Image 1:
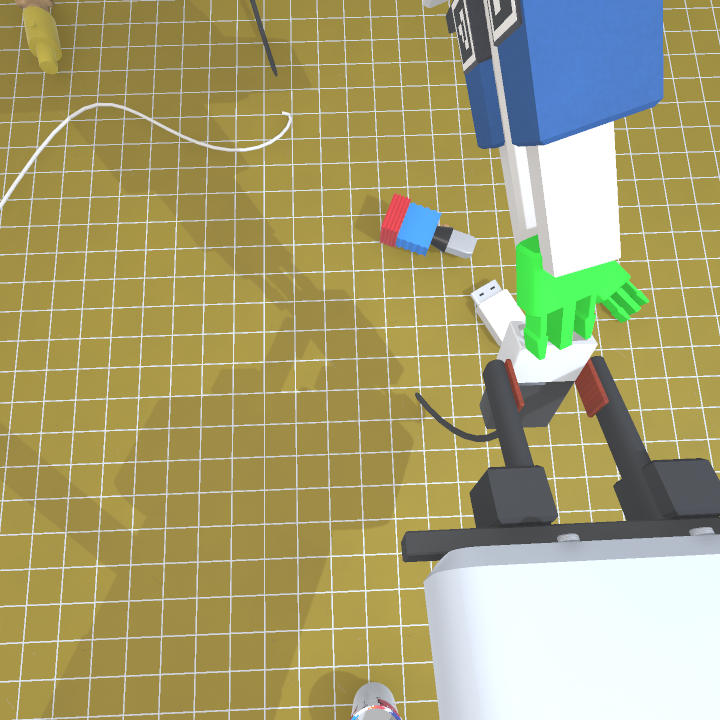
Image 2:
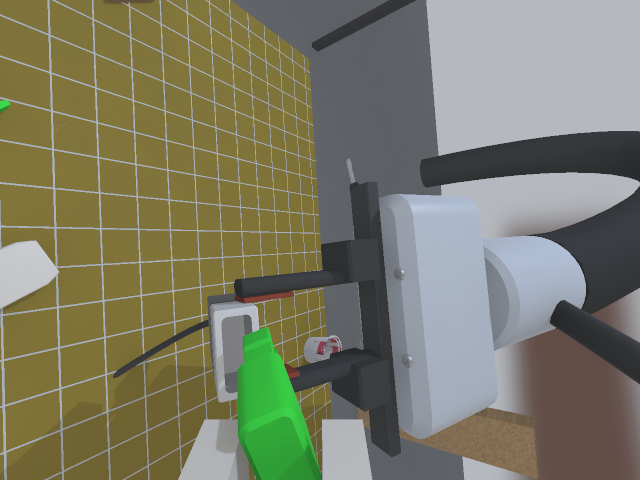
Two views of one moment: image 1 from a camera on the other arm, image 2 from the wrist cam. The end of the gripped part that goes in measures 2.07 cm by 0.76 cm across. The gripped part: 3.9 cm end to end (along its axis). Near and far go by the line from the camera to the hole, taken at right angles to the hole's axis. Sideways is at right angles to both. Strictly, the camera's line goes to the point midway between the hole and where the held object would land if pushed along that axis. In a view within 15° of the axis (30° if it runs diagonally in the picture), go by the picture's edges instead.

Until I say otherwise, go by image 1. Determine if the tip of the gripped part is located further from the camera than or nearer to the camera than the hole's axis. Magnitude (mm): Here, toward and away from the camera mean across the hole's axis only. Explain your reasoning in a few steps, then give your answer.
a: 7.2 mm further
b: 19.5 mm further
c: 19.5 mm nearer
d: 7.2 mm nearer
Image 1: tip at (557, 342), hole at (552, 332)
Image 2: tip at (265, 358), hole at (238, 353)
Let g be the gap along the axis, d the offset away from image 1's camera, and s the offset to the right in image 1
s ≈ 2.7 mm
In image 1 it looks -2.5 mm out along the axis: 0.78 g + 0.63 d - 0.01 s = -2.5
In image 2 it looks 5.2 mm out along the axis: 0.28 g - 0.81 d - 0.51 s = 5.2
Solving: g = 2.6 mm, d = -7.2 mm
Final answer: d

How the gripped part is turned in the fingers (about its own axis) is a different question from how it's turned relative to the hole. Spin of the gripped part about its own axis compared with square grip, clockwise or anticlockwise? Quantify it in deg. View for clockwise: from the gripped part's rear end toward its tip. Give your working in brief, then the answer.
Across its tip, its midline runs from (532, 353) to (582, 331)
Square in the fingers, that would run from (528, 348) to (587, 335)
So it's rolled about 17° anticlockwise
Final answer: 17° anticlockwise

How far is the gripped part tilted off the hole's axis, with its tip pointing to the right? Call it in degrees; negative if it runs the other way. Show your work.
Tip at (557, 342)
20 mm back along its center line: (561, 291)
If it were straight, that would be at (582, 293)
The difference has a component of 20.5 px to the left
At about 3.74 px/mm, that's 20.5 / 3.74 = 5.5 mm
Its rear end leans asin(5.5 / 20) = 16° that way, so its tip points to the right
Final answer: 16

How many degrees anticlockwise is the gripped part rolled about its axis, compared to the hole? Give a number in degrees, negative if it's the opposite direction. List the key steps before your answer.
Across its tip, its midline runs from (532, 353) to (582, 331)
Matched to the hole, that would run from (528, 348) to (587, 336)
So it's rolled about 17° anticlockwise
Final answer: 17

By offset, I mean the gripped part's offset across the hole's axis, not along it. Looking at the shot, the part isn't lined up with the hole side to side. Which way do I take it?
Left

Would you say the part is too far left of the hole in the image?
No
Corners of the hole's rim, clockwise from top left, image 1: (517, 324), (579, 322), (590, 340), (525, 342)
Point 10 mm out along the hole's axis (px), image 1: (563, 309)
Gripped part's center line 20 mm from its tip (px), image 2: (273, 403)
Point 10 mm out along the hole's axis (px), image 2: (243, 362)
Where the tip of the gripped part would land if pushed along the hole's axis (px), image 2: (264, 355)
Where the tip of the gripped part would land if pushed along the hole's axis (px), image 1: (554, 348)
